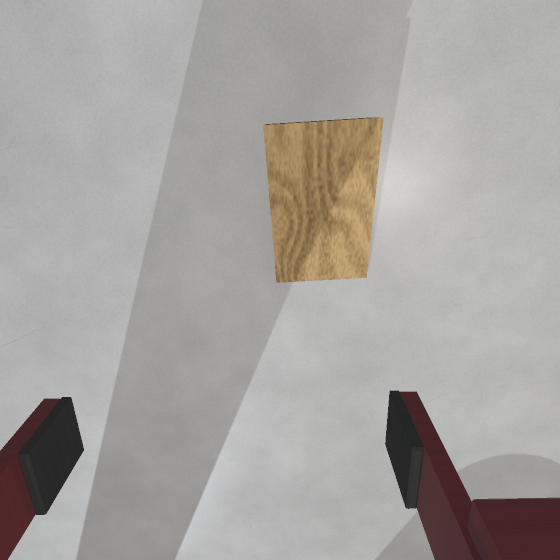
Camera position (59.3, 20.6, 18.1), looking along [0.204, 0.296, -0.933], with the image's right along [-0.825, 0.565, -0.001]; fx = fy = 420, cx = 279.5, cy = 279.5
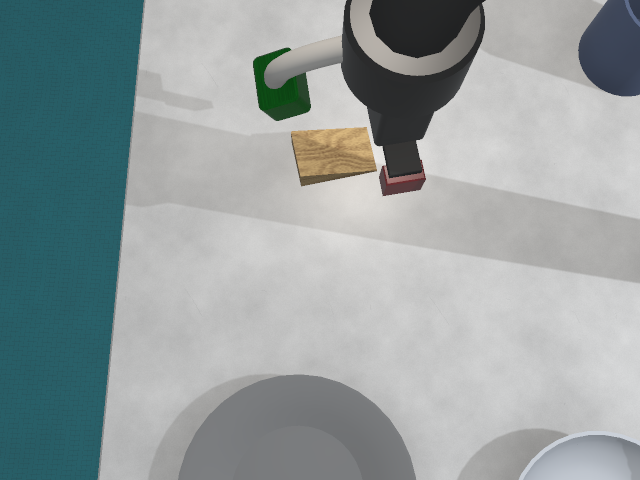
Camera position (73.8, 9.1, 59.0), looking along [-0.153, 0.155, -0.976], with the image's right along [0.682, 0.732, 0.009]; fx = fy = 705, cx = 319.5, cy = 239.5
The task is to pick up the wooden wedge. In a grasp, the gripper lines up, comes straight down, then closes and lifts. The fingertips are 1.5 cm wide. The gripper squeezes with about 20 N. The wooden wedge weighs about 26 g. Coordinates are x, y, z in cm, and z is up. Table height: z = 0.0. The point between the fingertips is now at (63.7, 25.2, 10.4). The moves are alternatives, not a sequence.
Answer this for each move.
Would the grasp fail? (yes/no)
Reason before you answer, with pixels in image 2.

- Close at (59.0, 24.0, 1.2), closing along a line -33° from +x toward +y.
Open fingertips: (317, 111) and (331, 186)
Their height above the table: 1.2 cm
Way in: clear.
The fingers overlap it by 1.0 cm from their tips.
Width at the pads: 4.0 cm
Once gripped, the pads press on it head-on.
Weight: about 26 g
Center of mass: (324, 155), 0.1 cm horizontally from the middle of where it's gripped
The pads can hold that.
Answer: no

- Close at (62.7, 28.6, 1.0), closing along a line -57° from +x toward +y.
Open fingertips: (382, 181) and (400, 108)
Their height above the table: 1.0 cm
Way in: clear.
Between the pads: nothing. They close 0.7 cm short of it.
Answer: yes

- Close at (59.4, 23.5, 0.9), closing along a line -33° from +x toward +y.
Open fingertips: (316, 120) and (330, 194)
Their height above the table: 0.9 cm
Way in: clear.
The fingers overlap it by 1.3 cm from their tips.
Width at the pads: 4.0 cm
Once gripped, the pads press on it head-on.
Weight: about 26 g
Center of mass: (324, 155), 0.1 cm horizontally from the middle of where it's gripped
The pads can hold that.
Answer: no
